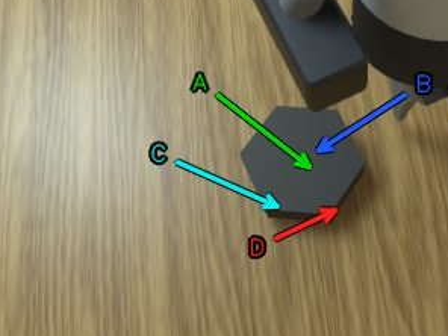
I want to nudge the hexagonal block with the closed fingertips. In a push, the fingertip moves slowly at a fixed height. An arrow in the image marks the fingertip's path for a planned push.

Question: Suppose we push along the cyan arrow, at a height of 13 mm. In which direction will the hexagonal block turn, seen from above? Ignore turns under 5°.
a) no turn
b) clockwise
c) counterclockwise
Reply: c
